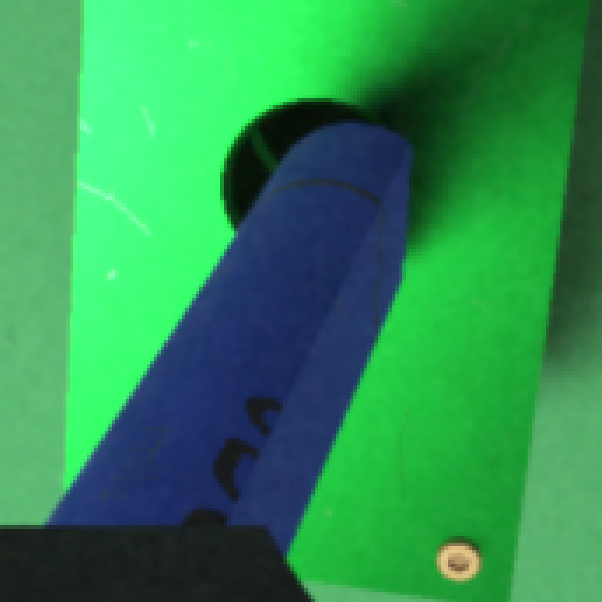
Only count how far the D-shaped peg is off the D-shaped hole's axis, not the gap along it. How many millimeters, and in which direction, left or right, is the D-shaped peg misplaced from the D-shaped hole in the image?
4 mm, right

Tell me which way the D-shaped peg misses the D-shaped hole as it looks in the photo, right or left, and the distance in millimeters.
Right, 4 millimeters

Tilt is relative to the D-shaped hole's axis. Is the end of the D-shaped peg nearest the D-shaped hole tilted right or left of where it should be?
right

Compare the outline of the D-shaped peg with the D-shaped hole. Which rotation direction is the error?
Counterclockwise

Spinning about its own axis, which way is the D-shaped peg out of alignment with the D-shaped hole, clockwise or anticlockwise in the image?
It's out anticlockwise.

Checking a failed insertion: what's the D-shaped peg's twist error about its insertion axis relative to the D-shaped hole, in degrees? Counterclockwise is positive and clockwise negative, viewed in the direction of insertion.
3°
